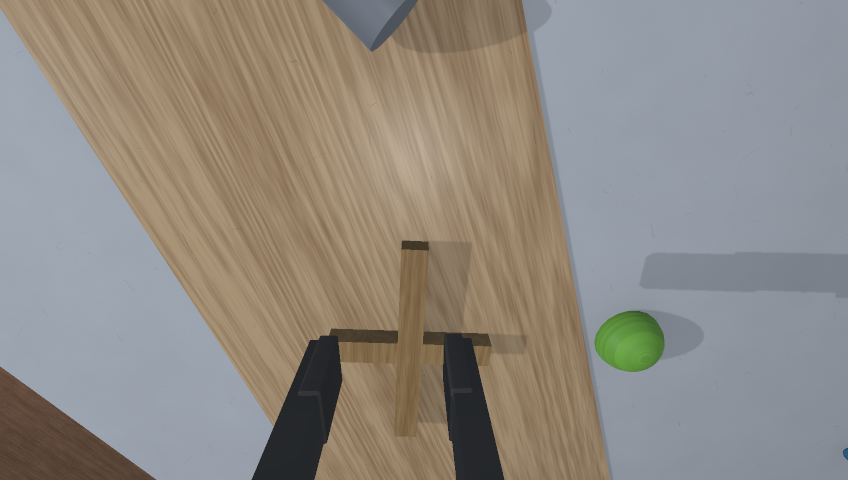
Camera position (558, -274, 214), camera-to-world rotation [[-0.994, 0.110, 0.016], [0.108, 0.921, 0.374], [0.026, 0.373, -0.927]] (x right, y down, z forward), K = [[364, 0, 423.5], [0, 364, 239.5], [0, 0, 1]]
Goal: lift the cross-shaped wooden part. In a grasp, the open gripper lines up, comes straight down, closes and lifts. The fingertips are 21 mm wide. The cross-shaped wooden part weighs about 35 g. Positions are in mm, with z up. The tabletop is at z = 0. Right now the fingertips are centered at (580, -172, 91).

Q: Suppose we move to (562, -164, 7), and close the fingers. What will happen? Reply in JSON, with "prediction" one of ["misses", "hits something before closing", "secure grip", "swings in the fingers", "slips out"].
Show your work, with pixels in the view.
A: Open fingertips: (394, 277) and (461, 276)
Their height above the table: 7 mm
Way in: clear.
The fingers overlap it by 8 mm from their tips.
Width at the pads: 19 mm
Once gripped, the pads press on it head-on.
Weight: about 35 g
Center of mass: (409, 347), 55 mm horizontally from the middle of where it's gripped
The pads can hold that.
Answer: {"prediction": "secure grip"}
